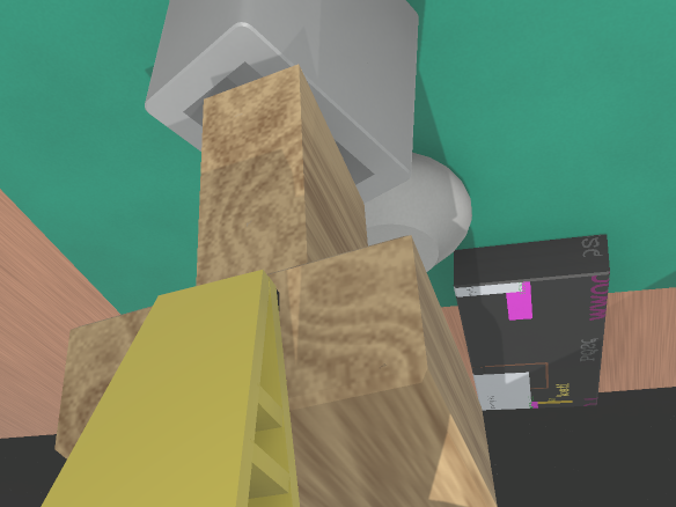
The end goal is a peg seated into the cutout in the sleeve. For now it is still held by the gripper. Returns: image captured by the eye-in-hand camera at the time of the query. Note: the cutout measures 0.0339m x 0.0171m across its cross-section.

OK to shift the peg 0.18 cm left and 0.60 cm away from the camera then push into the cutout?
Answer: No. Swing the peg's rear end 7 degrees left and 4 degrees away from the camera, pivoting on its tip. Roll it 22 degrees counterclockwise, as seen from its rear end. Then make that move, and guide it straight in.
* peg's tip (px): [290, 156]
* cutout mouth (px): [282, 144]
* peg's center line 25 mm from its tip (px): [294, 269]
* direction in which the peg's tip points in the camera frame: [-0.03, -0.89, 0.45]
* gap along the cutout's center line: 0.80 cm
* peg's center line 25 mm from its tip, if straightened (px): [275, 274]
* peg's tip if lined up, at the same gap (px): [277, 177]
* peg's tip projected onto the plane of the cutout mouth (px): [295, 121]
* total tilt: 8 degrees
